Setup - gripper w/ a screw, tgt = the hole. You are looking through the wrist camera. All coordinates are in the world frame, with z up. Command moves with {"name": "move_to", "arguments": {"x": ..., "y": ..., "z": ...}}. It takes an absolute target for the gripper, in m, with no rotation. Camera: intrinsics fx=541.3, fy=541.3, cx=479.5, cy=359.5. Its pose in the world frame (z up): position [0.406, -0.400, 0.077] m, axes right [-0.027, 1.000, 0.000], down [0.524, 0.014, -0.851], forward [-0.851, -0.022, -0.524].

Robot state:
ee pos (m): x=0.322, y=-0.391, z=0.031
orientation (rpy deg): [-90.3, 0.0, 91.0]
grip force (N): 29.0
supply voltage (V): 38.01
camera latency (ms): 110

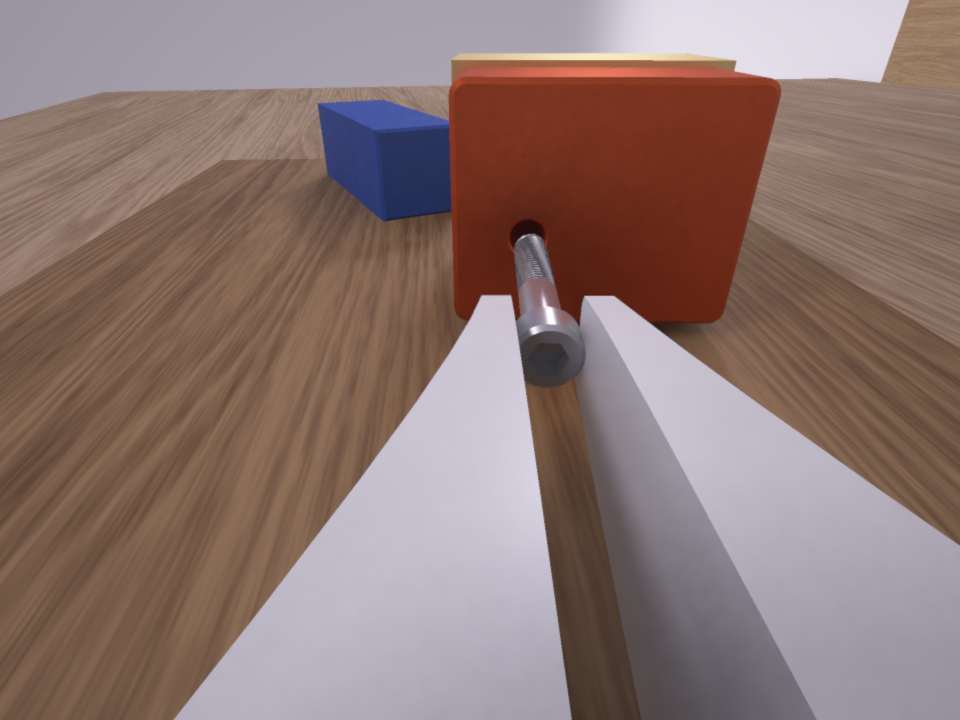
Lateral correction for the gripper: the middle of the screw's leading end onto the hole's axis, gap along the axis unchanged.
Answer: {"name": "move_to", "arguments": {"x": 0.322, "y": -0.391, "z": 0.030}}
